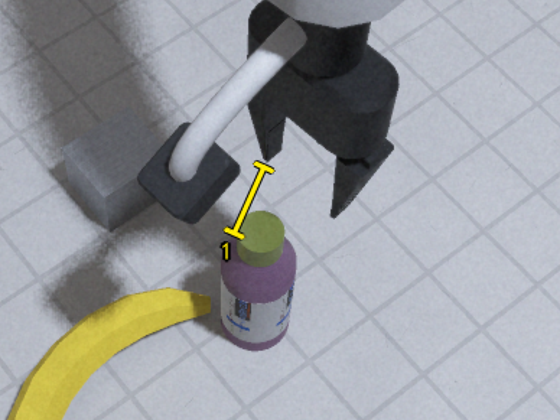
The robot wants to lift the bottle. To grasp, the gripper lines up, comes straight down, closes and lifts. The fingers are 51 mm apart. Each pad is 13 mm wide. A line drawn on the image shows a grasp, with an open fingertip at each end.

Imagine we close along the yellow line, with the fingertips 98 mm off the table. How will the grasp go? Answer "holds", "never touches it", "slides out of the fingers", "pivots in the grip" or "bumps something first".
bumps something first
